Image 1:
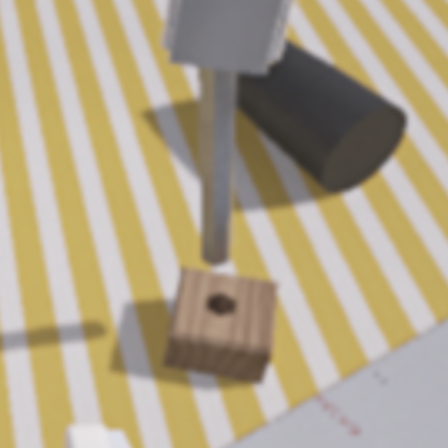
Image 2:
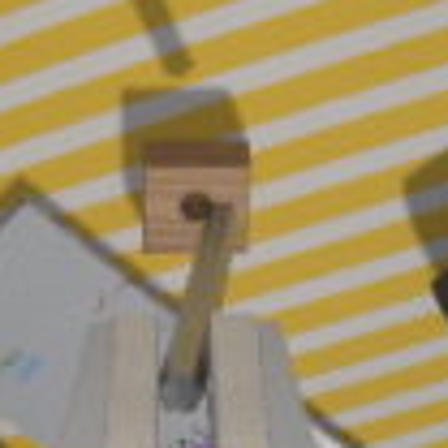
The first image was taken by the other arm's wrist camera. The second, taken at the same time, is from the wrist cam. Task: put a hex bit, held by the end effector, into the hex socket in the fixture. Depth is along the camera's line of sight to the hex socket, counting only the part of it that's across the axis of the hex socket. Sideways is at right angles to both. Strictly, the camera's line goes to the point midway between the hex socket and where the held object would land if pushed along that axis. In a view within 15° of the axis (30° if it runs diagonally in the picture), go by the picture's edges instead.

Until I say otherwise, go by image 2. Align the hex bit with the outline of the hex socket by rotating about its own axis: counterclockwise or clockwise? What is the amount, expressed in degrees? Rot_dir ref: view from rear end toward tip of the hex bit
Unclear from this view: probably between 3° clockwise and 28° counterclockwise. I'd look again from closer, or from another side.

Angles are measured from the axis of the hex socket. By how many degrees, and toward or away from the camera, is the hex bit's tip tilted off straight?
10 degrees, away from the camera.

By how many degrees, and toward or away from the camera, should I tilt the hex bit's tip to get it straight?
10 degrees, toward the camera.

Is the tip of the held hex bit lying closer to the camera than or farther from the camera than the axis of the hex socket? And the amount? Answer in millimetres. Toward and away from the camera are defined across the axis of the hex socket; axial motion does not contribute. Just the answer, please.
2.4 mm closer

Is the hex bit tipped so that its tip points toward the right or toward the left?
Its tip points toward the right.

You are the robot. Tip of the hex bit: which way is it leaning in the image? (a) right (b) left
a

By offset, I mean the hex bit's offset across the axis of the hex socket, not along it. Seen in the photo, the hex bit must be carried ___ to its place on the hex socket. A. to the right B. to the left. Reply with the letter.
B

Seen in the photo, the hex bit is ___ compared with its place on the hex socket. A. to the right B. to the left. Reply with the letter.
A
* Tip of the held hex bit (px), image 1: (216, 257)
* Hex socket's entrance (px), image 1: (220, 304)
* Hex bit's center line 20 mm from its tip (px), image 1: (216, 184)
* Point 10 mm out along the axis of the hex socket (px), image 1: (230, 268)
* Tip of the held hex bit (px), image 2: (223, 215)
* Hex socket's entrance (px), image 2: (196, 207)
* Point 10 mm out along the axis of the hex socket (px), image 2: (197, 234)
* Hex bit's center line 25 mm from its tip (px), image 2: (210, 270)
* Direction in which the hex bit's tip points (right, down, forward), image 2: [0.13, -0.35, 0.93]
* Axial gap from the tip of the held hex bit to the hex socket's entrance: 8.1 mm
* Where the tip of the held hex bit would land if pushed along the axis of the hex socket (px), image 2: (221, 193)
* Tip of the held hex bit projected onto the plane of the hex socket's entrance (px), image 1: (209, 286)
